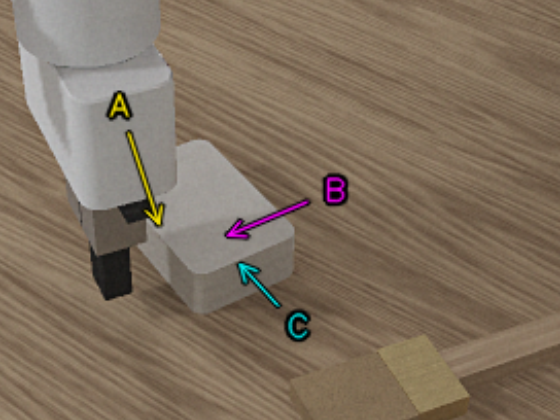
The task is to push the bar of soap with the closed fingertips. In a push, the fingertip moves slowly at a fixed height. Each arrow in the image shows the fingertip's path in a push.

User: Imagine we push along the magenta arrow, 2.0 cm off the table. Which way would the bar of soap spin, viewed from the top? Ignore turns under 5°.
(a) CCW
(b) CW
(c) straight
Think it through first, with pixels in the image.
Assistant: The push goes from [307, 201] to [228, 235].
In the image, it goes mostly left.
The center of mass is at [201, 222]. Projected to the push's height, it's at [200, 213].
The push's line passes below the center of mass.
Pushing left, below the center of mass, turns it clockwise.
Answer: b
